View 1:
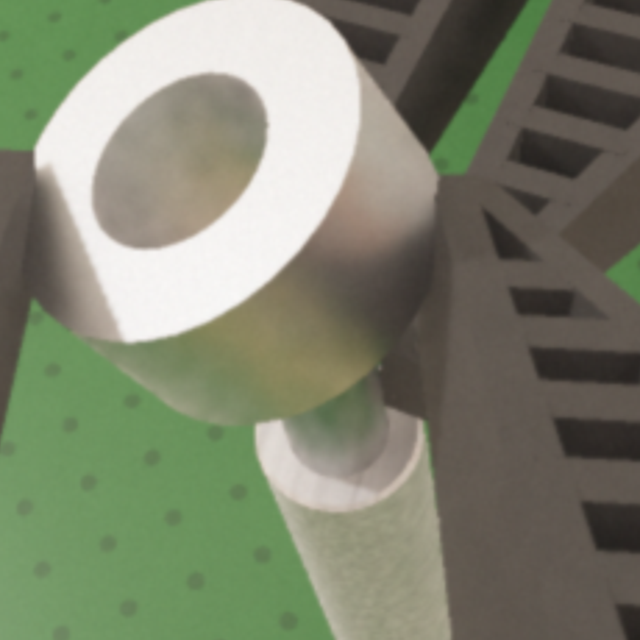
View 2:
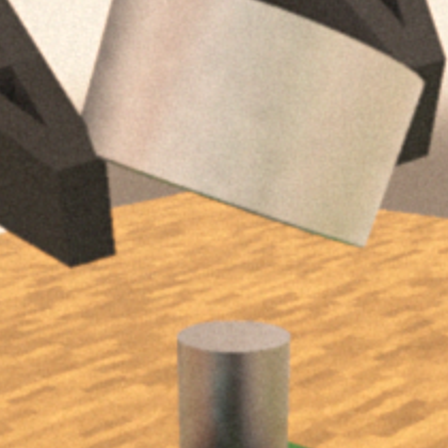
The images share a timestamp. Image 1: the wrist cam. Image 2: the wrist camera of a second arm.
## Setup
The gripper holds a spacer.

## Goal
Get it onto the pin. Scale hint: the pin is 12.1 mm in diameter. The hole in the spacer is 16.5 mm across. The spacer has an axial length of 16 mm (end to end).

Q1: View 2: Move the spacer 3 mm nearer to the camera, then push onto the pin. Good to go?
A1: No. Swing the spacer's tail end 18° to the left and 7° nearer to the camera, pivoting on its leading end. Then make that move, and slide it straight on.
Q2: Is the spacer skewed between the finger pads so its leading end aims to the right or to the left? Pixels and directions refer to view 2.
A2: left
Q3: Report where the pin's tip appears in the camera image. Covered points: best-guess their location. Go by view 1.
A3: x=300, y=295
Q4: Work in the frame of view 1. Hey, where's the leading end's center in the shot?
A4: x=276, y=258
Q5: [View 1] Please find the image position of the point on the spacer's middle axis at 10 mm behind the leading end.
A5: x=218, y=199
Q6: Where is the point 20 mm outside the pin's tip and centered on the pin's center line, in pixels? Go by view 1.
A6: x=268, y=181
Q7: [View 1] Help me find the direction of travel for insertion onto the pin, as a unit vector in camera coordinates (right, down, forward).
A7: [0.19, 0.52, 0.83]
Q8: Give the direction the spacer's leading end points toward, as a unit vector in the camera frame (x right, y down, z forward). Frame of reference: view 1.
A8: [0.50, 0.49, 0.71]
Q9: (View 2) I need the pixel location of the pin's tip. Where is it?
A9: x=233, y=335
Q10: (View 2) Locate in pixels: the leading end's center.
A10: x=220, y=198
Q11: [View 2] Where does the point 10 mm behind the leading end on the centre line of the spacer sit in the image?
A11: x=251, y=99
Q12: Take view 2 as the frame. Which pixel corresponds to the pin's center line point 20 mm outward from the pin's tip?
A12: x=234, y=135
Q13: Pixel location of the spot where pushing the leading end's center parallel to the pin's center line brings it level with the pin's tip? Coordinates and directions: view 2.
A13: x=220, y=326
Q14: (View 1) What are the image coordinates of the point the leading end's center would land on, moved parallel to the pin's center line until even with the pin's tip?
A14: x=297, y=329
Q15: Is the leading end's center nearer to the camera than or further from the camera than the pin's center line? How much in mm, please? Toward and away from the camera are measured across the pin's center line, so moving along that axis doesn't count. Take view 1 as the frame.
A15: nearer, 4 mm
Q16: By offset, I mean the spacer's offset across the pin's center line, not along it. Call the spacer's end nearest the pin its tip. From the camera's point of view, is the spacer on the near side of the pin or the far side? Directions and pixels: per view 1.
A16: The near side.
